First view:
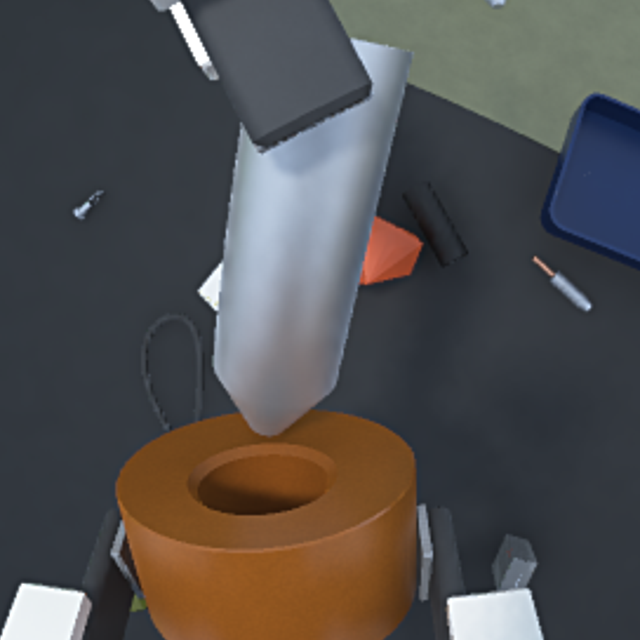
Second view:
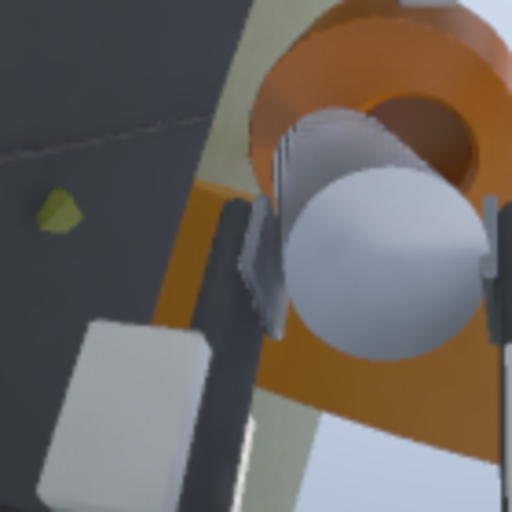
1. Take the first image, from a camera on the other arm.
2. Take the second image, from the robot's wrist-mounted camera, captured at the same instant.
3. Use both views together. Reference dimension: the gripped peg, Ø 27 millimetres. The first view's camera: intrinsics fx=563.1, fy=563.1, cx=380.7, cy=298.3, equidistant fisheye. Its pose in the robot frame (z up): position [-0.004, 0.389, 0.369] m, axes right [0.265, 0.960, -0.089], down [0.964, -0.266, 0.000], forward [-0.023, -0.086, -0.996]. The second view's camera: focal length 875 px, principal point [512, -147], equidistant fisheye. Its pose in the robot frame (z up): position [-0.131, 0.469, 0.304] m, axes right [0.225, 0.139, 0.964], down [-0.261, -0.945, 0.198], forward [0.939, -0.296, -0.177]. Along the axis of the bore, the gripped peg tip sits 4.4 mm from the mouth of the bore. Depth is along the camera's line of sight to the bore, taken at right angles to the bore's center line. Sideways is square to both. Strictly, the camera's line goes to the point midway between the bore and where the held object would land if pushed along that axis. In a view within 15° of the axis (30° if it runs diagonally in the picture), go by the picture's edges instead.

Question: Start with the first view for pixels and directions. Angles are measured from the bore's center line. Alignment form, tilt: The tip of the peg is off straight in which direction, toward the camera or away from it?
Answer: The tip is off straight by 18.6° away from the camera.

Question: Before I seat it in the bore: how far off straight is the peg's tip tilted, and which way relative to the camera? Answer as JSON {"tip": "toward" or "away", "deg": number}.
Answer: {"tip": "away", "deg": 18.6}

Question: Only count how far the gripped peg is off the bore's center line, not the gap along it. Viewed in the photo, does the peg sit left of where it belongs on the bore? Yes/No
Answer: No

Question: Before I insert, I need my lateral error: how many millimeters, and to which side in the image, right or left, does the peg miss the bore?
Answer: 2.5 mm, right

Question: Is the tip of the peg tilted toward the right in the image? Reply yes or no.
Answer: no

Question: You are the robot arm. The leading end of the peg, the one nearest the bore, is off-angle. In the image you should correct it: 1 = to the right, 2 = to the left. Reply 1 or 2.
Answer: 1

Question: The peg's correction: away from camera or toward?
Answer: Toward the camera.

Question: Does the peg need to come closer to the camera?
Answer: Yes.

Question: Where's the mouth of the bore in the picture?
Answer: [262, 475]

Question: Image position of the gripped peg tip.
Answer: [267, 423]

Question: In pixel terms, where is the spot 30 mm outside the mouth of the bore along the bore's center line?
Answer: [246, 334]

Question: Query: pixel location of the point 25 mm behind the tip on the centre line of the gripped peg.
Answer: [281, 331]

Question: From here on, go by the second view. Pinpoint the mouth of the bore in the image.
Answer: [410, 155]

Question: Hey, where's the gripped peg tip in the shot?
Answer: [331, 159]

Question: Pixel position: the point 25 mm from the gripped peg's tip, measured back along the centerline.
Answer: [342, 180]

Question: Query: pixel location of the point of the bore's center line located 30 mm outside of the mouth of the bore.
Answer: [392, 214]

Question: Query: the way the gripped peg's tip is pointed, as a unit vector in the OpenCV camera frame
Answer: [-0.29, 0.17, 0.94]

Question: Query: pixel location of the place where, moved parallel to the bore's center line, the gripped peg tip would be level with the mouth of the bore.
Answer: [335, 152]

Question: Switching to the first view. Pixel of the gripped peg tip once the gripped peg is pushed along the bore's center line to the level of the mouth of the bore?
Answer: [269, 440]

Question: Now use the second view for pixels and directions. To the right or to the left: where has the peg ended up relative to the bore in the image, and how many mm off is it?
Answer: To the left, 15.9 mm

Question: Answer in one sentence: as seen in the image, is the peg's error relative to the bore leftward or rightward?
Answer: Its error is leftward.
